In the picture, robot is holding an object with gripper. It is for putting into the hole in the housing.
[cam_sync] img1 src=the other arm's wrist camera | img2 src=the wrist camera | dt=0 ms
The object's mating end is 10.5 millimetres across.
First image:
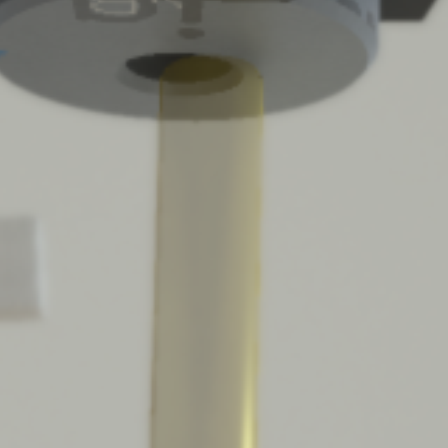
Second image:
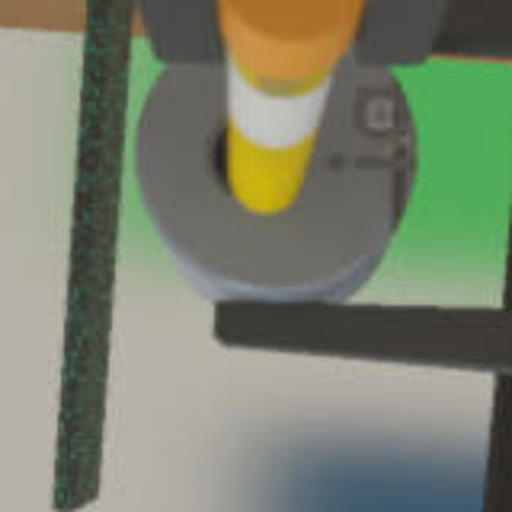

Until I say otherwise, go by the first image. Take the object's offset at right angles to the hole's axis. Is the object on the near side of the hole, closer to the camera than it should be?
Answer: Yes
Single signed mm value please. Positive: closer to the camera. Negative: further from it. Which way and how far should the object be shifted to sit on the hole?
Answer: -2.0
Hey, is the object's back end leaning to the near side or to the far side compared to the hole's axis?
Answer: Near side
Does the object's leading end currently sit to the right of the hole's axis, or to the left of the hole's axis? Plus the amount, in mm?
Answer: Right, 3.4 mm
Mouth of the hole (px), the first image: (178, 75)
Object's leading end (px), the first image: (211, 73)
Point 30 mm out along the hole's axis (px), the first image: (171, 364)
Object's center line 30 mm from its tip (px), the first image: (205, 365)
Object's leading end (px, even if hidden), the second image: (266, 176)
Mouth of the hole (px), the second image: (252, 153)
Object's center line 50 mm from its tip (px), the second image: (280, 73)
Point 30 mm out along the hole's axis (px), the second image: (246, 94)
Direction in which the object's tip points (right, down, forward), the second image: [-0.02, -0.01, 1.00]
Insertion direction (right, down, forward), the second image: [0.02, -0.01, 1.00]
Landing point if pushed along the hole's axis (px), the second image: (266, 177)
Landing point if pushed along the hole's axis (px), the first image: (211, 69)
